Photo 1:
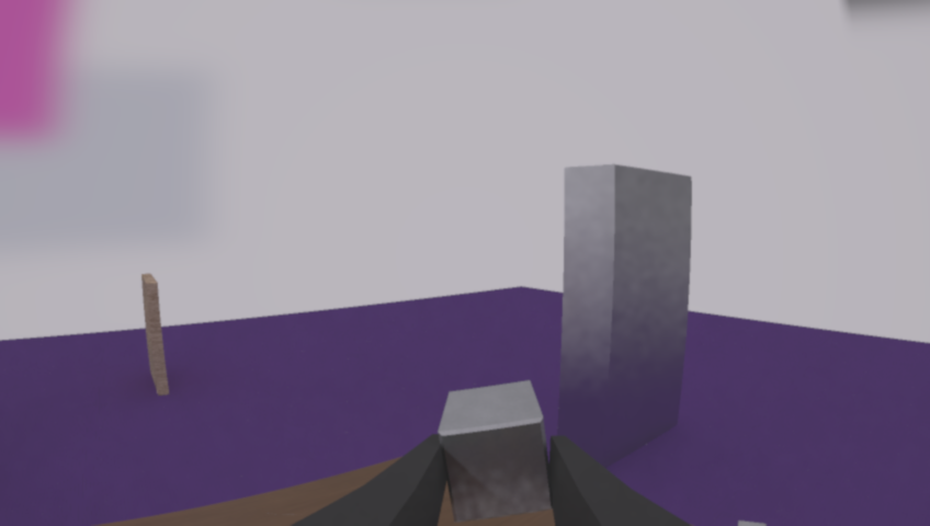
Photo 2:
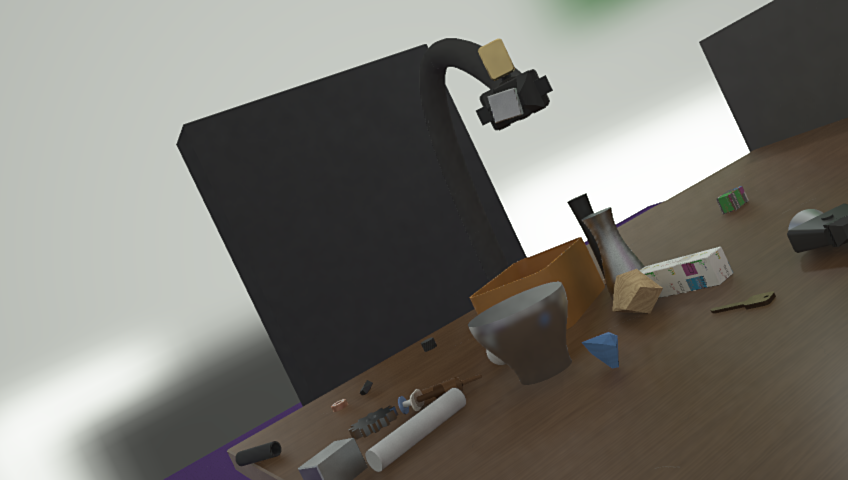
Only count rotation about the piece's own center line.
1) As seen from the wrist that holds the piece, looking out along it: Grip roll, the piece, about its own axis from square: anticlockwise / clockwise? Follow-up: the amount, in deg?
9° anticlockwise
